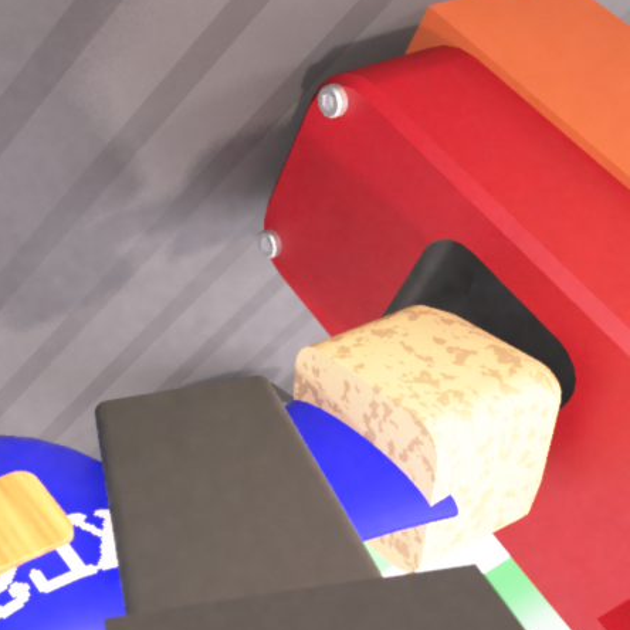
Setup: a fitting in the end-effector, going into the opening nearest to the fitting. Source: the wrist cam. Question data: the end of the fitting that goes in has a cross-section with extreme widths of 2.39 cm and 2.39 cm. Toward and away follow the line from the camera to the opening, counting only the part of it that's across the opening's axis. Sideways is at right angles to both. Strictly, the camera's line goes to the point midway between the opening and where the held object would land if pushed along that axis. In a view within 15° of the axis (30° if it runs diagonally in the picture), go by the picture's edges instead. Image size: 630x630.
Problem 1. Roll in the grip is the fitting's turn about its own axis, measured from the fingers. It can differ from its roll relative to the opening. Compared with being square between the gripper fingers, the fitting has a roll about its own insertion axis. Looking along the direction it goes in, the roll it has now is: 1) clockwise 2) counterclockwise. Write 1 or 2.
1
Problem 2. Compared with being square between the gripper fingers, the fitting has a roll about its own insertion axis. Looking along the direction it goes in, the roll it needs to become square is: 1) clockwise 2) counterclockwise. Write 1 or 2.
2
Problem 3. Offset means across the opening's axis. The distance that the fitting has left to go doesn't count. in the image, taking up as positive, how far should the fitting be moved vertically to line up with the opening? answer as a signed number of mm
+6 mm
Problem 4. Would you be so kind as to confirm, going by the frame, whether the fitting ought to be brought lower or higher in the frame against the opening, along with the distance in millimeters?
Higher, 6 mm
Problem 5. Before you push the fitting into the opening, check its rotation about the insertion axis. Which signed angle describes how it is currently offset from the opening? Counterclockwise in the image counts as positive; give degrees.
+23°
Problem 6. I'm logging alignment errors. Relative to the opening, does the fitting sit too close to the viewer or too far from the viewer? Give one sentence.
It sits too close to the viewer.
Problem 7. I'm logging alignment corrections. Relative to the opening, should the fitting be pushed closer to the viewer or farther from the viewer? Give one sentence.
It should be pushed farther from the viewer.
